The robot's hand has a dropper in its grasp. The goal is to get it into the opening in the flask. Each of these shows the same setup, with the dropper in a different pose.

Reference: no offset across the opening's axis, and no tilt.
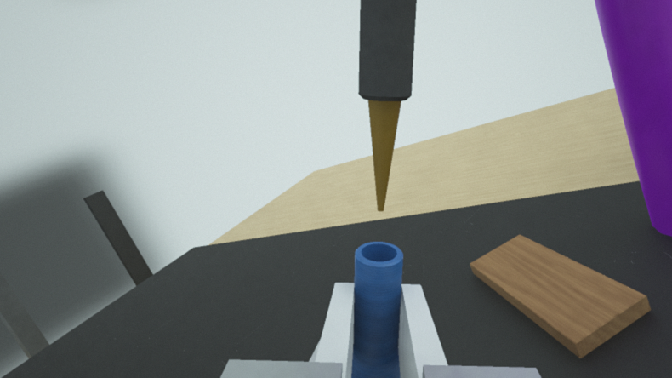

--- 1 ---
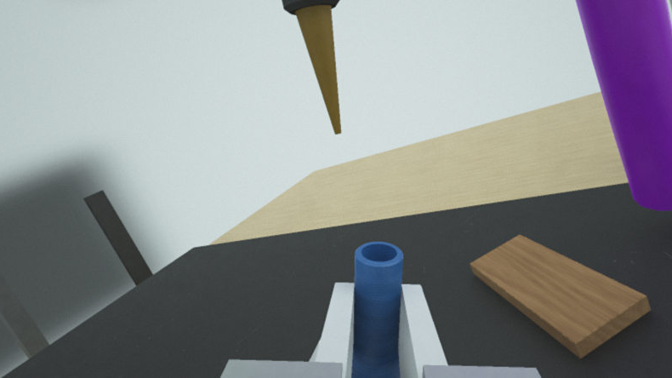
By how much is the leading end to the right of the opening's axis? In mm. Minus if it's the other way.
-9.6
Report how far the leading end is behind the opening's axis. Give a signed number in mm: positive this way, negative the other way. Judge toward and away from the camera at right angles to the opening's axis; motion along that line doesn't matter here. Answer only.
-1.8

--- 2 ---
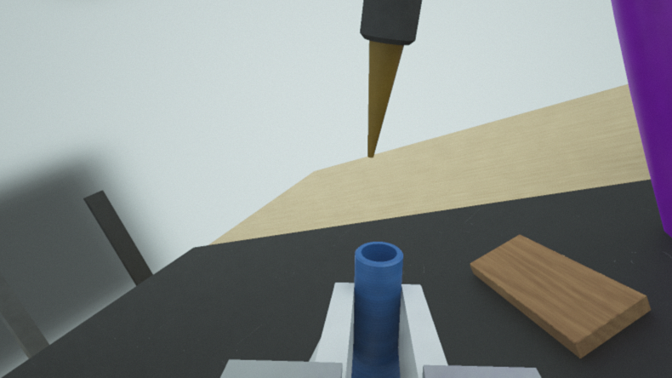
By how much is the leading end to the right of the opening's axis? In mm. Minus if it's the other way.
-2.7
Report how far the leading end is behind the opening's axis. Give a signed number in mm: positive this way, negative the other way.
+1.9

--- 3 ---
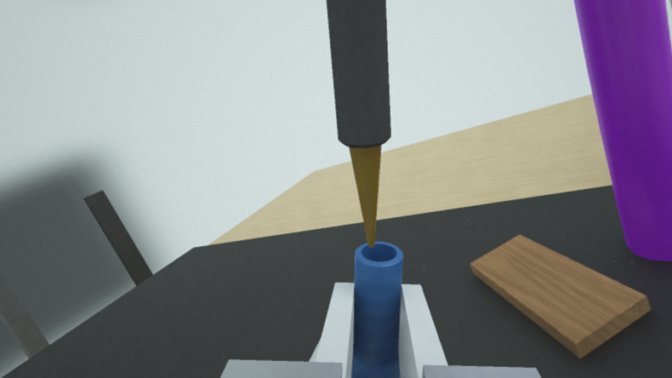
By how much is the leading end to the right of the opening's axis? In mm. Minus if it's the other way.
-1.8
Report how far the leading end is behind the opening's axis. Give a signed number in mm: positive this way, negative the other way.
-0.4

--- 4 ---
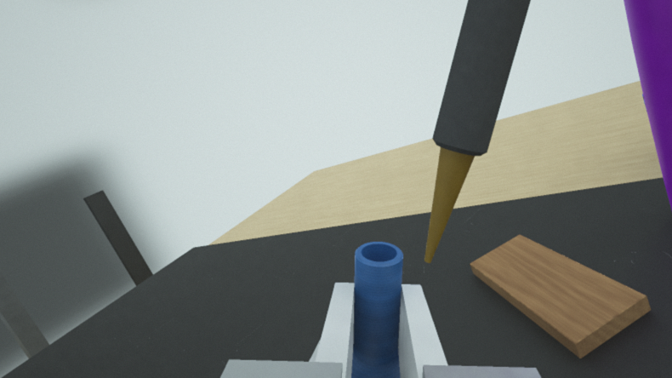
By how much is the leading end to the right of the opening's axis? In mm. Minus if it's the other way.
+10.9
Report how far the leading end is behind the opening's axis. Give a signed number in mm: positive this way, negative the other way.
-5.0

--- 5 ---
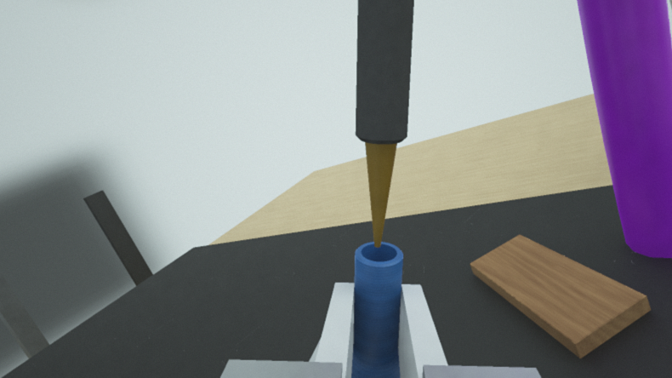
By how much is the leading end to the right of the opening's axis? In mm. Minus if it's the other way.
-0.4
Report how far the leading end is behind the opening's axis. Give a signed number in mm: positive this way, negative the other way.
-0.2

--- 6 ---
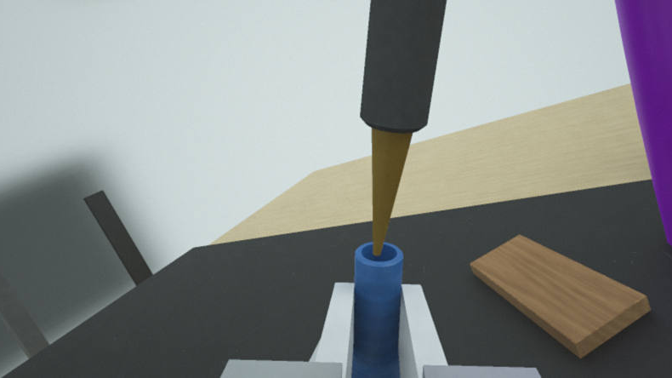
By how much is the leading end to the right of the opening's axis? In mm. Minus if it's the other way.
-0.5
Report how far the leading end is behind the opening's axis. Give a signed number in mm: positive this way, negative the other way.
-15.2
